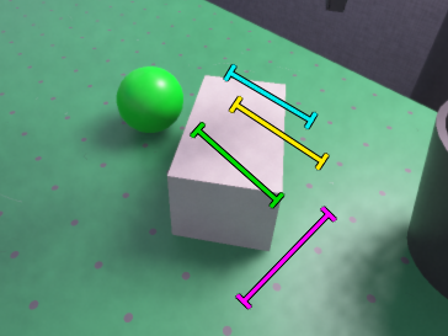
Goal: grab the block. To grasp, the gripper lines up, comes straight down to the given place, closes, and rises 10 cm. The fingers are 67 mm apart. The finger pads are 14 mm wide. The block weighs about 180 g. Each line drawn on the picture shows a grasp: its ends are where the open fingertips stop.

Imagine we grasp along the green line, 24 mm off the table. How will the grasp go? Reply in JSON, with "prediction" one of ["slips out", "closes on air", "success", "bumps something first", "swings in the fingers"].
{"prediction": "bumps something first"}
